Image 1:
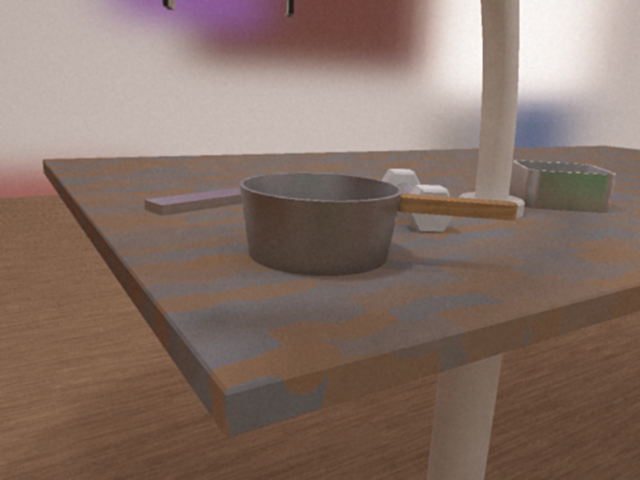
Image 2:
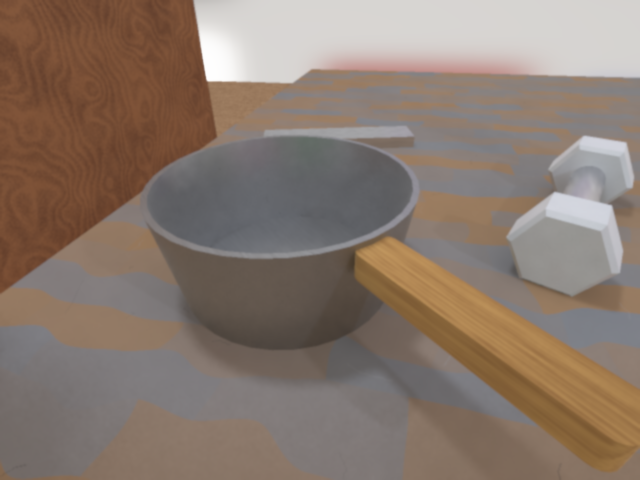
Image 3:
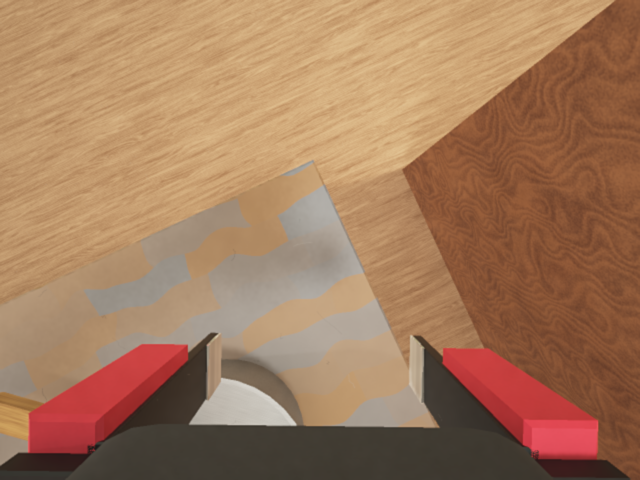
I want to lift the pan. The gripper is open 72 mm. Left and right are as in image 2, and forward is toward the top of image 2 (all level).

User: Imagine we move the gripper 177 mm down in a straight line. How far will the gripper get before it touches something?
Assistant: All the way
